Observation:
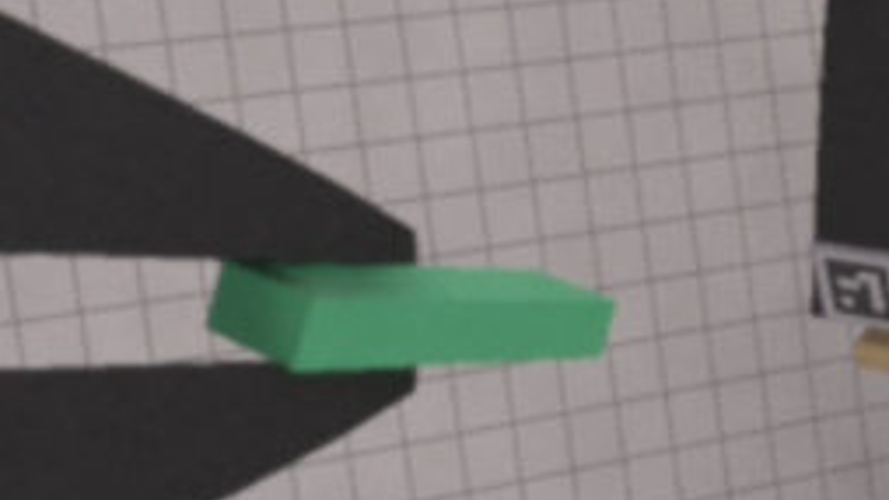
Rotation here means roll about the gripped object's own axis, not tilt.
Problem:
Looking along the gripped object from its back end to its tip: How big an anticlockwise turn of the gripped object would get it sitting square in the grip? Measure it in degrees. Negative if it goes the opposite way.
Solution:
19
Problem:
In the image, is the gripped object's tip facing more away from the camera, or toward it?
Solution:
away
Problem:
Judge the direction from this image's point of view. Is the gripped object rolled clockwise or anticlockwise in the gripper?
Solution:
clockwise
